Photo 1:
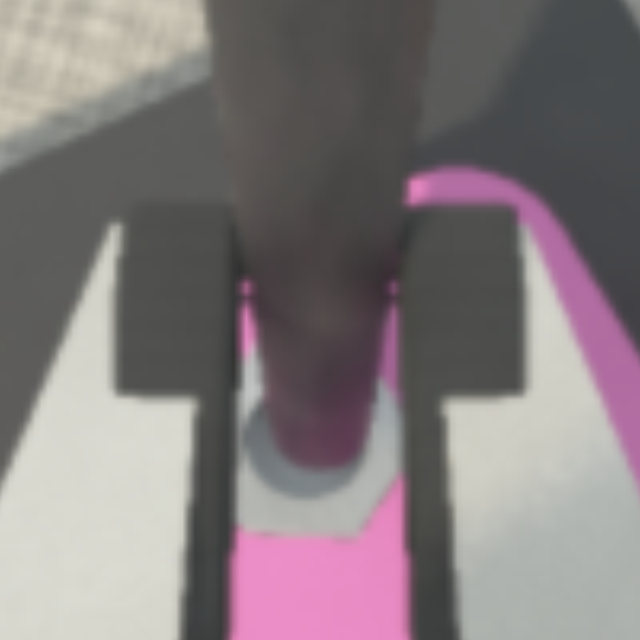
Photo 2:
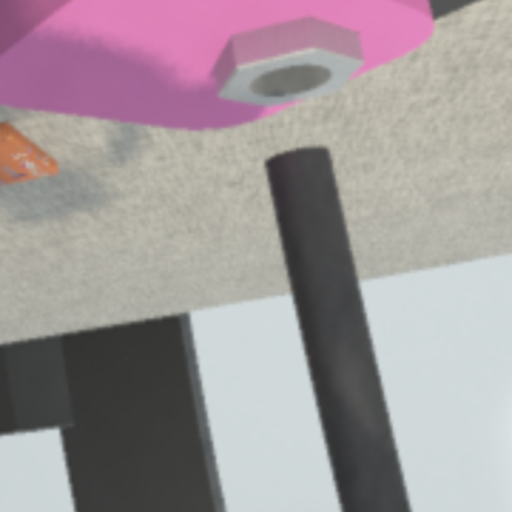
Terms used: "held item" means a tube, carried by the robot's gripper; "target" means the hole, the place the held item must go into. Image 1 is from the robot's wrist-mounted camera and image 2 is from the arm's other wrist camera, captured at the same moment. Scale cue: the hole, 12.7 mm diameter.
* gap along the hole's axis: 12 mm
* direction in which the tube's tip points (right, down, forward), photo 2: [-0.22, -0.96, 0.14]
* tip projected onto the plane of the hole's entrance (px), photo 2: [284, 83]
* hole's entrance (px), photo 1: [306, 439]
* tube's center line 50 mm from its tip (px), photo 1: [319, 318]
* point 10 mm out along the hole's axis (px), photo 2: [301, 143]
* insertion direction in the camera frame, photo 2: [-0.19, -0.97, 0.16]
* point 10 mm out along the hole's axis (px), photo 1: [308, 426]
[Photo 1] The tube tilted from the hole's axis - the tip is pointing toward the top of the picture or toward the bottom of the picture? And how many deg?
down, 1 deg
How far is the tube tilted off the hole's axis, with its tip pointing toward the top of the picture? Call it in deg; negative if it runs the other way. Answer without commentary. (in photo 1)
-1
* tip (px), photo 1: [319, 422]
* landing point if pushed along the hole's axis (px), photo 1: [316, 437]
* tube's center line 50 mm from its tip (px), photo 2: [372, 492]
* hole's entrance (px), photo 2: [290, 81]
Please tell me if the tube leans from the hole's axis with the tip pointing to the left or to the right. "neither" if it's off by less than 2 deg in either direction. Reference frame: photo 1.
neither
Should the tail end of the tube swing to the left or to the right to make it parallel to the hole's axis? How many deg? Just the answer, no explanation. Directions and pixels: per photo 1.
right, 2 deg
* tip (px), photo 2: [297, 156]
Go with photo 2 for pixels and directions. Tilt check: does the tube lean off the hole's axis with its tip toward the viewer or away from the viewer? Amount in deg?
toward, 1 deg
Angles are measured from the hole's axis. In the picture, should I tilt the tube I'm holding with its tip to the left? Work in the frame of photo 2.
No
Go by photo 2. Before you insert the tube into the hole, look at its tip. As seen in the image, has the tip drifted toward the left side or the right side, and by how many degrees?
The left side, 2 degrees
